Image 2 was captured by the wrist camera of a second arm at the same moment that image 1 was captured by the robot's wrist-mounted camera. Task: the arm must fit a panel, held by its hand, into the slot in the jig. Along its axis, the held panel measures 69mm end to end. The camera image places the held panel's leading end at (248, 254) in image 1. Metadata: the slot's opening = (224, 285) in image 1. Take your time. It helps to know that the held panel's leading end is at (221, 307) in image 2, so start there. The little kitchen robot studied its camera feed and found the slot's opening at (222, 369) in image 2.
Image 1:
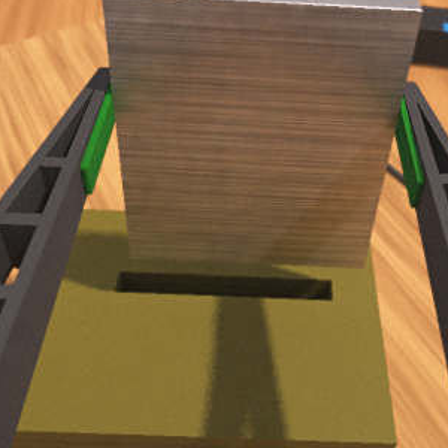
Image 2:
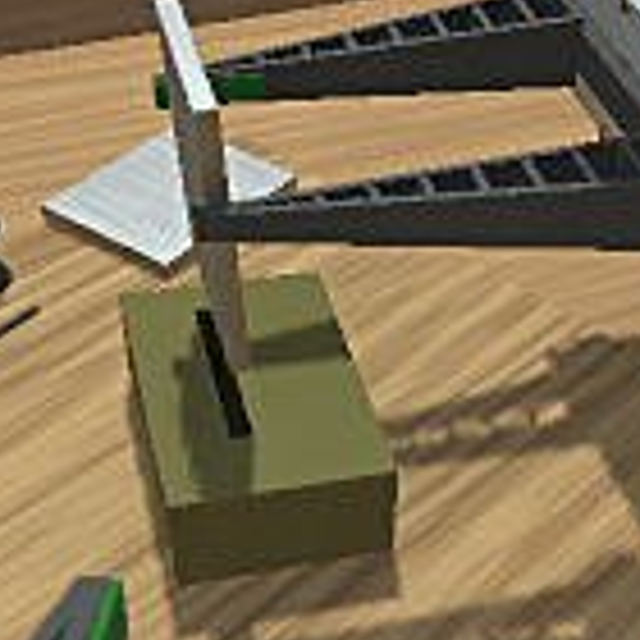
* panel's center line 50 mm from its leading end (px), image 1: (258, 81)
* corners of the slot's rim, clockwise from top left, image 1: (119, 271), (331, 279), (332, 300), (114, 291)
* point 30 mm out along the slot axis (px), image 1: (225, 209)
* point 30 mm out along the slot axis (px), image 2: (216, 273)
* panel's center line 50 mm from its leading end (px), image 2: (195, 128)
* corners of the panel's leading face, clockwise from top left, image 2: (193, 250), (213, 247), (252, 369), (230, 373)
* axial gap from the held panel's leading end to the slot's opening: 0.0158 m
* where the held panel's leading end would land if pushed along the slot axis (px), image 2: (224, 356)
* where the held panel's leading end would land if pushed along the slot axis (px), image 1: (246, 291)
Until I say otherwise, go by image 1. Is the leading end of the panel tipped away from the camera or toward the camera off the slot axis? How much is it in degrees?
toward, 4 degrees
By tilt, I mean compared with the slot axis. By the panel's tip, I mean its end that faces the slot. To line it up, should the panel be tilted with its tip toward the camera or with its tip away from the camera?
Tilt it 4° with its tip away from the camera.
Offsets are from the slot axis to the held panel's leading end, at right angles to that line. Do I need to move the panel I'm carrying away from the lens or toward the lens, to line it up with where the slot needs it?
I need to move it away from the lens.
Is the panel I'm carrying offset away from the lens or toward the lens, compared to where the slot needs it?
It's offset toward the lens.
